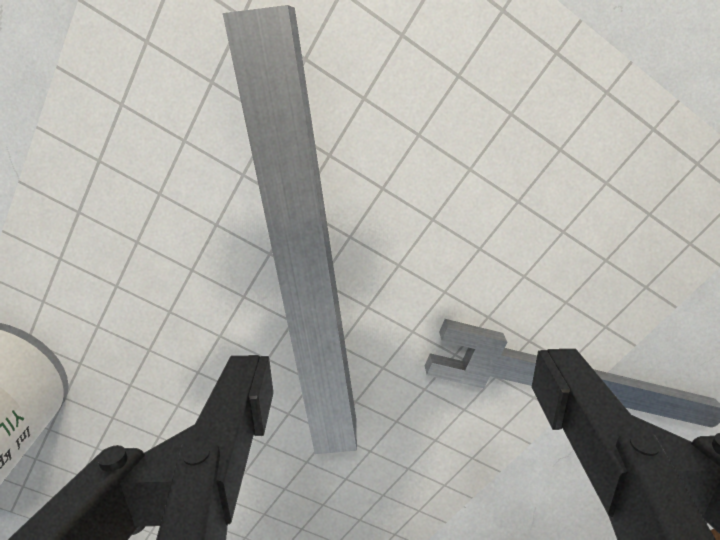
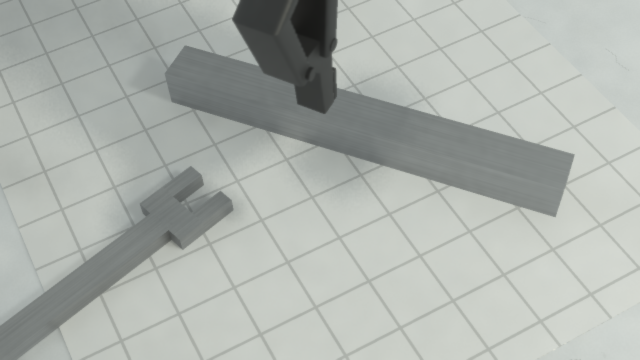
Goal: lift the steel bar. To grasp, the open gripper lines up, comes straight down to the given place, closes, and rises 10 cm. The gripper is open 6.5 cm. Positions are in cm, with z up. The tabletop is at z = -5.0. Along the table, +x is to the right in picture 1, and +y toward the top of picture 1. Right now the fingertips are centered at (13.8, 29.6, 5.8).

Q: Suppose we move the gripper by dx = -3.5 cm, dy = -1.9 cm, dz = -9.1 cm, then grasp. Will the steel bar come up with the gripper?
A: Yes

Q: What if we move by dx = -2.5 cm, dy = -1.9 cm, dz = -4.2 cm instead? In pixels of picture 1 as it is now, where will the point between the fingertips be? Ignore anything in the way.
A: (316, 338)

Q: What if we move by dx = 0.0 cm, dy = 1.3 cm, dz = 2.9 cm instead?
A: (419, 413)

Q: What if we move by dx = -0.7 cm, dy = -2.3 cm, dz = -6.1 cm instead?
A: (368, 317)

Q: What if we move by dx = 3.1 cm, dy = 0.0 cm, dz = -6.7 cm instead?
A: (470, 256)

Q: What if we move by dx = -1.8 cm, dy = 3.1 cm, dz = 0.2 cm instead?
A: (325, 260)

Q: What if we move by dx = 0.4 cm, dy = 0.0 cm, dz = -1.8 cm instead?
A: (412, 329)

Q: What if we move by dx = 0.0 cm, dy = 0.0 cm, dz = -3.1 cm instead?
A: (393, 306)
